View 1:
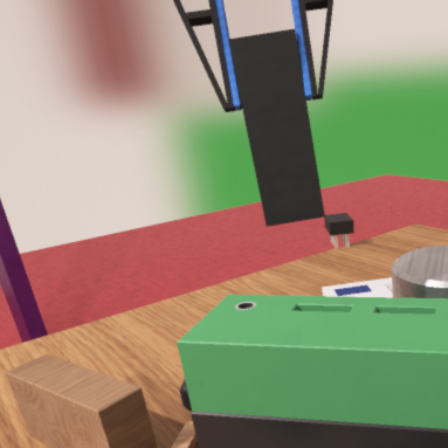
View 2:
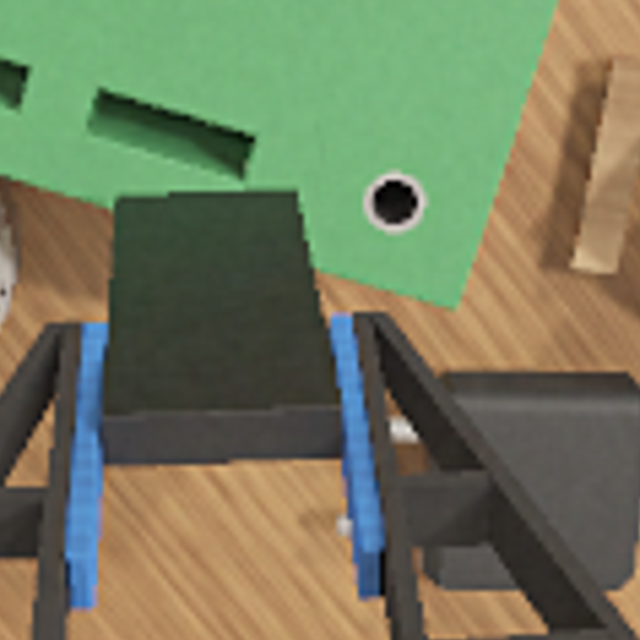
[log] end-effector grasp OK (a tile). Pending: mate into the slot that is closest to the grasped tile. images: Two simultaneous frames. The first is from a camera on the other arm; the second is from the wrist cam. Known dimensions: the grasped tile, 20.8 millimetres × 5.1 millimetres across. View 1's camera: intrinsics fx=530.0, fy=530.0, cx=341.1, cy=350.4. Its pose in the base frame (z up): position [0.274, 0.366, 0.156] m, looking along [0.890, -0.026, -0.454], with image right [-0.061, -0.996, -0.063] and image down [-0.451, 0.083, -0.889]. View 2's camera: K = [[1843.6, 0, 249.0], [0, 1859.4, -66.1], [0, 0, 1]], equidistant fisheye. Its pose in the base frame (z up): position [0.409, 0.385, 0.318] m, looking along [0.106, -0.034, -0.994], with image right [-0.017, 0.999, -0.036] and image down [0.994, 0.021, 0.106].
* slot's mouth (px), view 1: (322, 307)
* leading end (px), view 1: (295, 220)
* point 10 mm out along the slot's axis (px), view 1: (320, 282)
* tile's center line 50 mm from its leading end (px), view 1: (266, 62)
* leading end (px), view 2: (206, 211)
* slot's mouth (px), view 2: (169, 135)
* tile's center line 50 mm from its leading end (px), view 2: (220, 400)
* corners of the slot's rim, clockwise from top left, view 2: (96, 88), (255, 137), (241, 181), (83, 133)
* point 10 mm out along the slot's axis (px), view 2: (162, 152)
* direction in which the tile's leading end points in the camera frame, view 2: [-0.05, -0.19, 0.98]
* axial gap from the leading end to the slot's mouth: 33.1 mm
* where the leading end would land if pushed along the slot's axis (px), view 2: (221, 148)
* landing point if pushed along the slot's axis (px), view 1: (304, 307)
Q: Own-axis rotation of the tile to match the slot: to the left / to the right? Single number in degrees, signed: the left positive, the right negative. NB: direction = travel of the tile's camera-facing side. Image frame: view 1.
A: 18.0
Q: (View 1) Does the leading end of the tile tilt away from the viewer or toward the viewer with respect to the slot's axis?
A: toward
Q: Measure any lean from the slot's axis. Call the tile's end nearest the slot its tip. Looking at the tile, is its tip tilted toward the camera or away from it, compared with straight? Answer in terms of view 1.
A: toward
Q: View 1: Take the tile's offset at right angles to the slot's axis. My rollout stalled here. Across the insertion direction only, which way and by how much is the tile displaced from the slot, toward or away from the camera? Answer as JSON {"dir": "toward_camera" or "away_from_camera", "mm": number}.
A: {"dir": "away_from_camera", "mm": 1.7}
